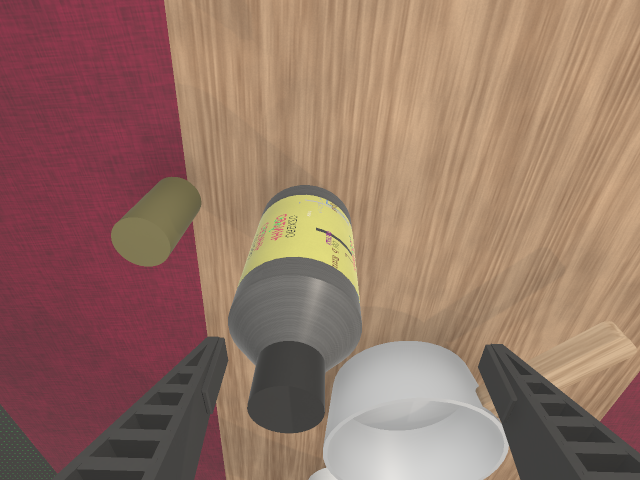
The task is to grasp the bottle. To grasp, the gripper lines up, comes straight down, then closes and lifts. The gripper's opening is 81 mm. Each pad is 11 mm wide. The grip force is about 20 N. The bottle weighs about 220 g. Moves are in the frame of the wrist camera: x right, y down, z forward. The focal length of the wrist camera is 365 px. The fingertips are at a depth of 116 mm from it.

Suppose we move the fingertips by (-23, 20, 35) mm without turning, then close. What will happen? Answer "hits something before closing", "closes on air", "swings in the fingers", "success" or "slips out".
success

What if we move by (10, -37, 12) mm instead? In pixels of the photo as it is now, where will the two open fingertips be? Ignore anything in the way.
(263, 232) and (494, 237)

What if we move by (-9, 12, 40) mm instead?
(229, 348) and (417, 352)

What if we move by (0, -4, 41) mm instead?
(250, 310) and (439, 315)

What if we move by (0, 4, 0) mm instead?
(226, 359) and (481, 366)

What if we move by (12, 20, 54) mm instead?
(281, 357) and (454, 361)

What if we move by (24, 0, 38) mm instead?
(307, 322) and (499, 327)

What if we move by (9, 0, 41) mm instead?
(270, 320) and (458, 325)
